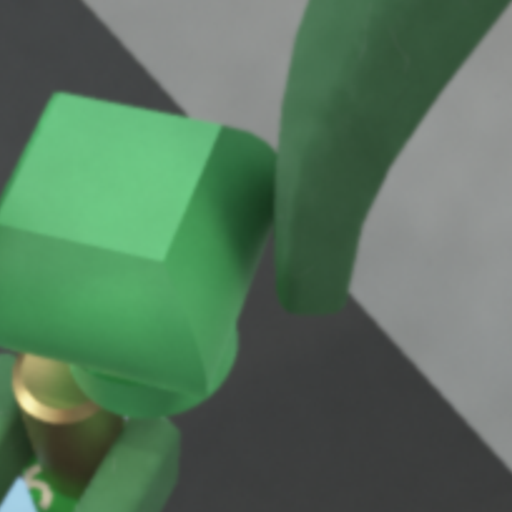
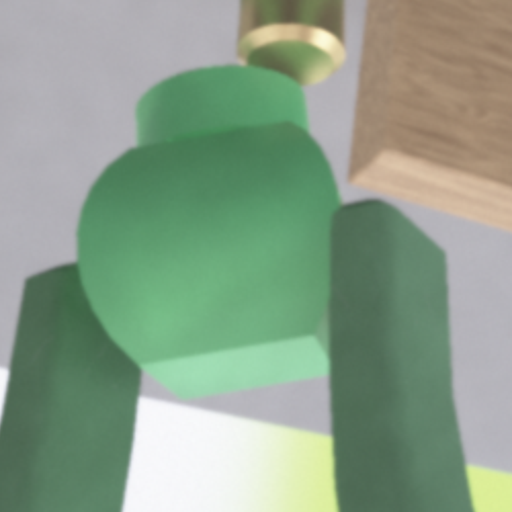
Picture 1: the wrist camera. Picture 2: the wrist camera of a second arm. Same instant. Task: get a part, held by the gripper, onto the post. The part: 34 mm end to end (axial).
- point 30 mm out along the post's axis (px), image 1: (34, 250)
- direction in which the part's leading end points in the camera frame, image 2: [-0.15, -0.86, 0.49]
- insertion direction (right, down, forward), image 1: [-0.01, 0.39, 0.92]
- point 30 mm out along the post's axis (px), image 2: (280, 298)

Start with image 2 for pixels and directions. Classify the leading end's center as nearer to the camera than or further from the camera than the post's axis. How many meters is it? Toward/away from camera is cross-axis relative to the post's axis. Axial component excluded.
0.008 m further

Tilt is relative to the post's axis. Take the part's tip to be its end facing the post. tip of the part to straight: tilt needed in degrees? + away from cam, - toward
+2°

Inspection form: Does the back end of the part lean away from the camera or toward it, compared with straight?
The back end leans 2° away from the camera.
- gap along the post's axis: 0.002 m
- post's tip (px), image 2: (290, 64)
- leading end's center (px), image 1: (152, 345)

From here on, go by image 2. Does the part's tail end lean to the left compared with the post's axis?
no

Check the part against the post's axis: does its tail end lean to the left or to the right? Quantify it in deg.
8° right
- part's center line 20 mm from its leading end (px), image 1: (128, 251)
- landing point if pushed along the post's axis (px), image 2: (222, 94)
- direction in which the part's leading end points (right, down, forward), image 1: [0.09, 0.48, 0.87]
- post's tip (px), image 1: (63, 370)

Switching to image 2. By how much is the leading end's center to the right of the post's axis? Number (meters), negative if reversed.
-0.008
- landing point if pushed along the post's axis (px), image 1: (153, 351)
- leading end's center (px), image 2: (221, 106)
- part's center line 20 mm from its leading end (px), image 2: (234, 254)
